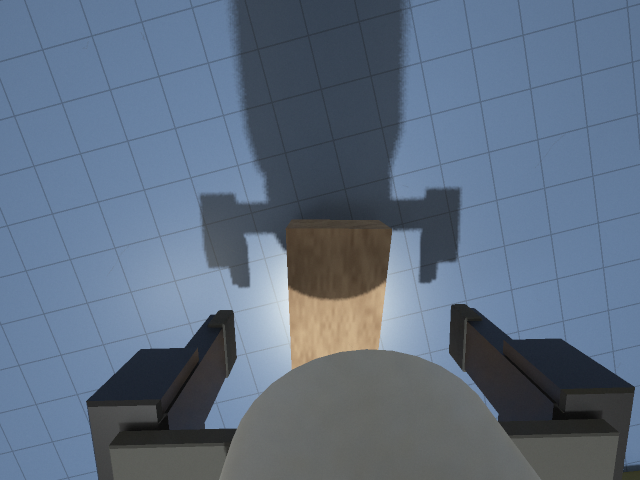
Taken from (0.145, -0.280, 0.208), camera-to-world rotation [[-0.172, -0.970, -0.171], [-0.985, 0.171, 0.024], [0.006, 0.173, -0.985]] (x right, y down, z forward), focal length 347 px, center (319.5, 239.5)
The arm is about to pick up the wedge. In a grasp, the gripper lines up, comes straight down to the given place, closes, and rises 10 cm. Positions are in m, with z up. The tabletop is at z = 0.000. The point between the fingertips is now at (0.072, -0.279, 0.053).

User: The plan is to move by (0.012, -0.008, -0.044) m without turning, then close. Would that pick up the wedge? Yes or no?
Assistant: Yes

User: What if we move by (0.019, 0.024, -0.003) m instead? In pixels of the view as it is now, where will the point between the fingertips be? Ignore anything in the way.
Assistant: (286, 299)

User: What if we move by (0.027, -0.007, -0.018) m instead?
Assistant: (344, 265)

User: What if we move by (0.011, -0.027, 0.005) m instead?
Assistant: (398, 304)

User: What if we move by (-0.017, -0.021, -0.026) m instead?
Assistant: (380, 333)
